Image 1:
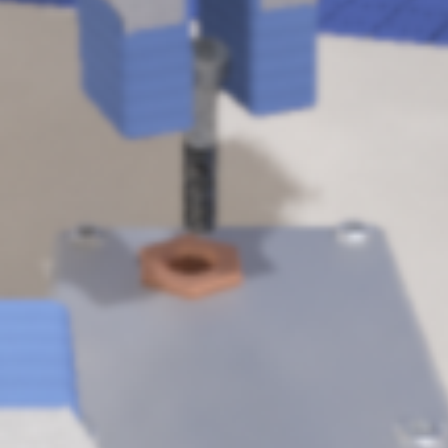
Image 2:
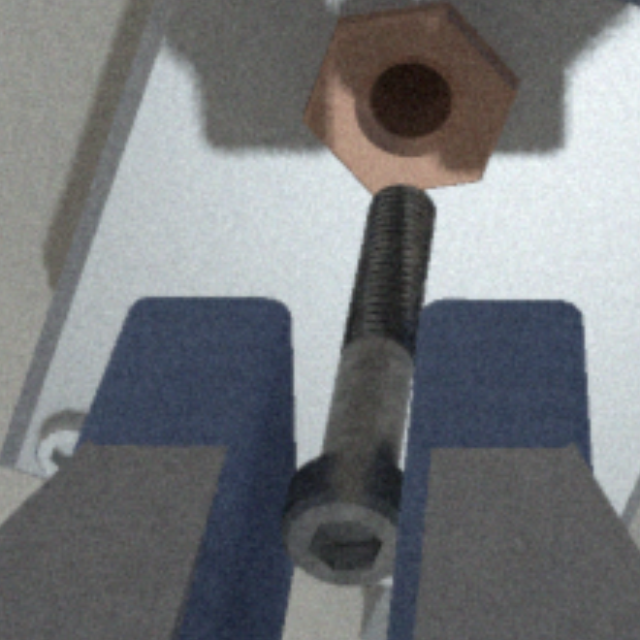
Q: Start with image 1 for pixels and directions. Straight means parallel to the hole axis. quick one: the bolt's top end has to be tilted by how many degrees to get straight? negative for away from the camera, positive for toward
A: -11°
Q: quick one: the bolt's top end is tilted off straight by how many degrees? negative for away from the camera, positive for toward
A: +11°
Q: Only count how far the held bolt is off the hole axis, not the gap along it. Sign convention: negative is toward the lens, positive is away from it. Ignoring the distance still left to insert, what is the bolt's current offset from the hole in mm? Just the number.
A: -4.1
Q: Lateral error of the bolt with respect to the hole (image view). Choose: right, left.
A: Right
